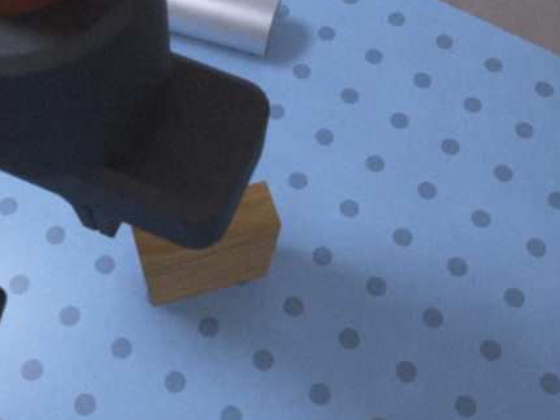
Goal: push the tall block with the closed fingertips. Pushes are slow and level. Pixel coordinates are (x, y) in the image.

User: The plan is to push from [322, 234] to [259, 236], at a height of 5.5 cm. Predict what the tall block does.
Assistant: It slides along with almost no turn.
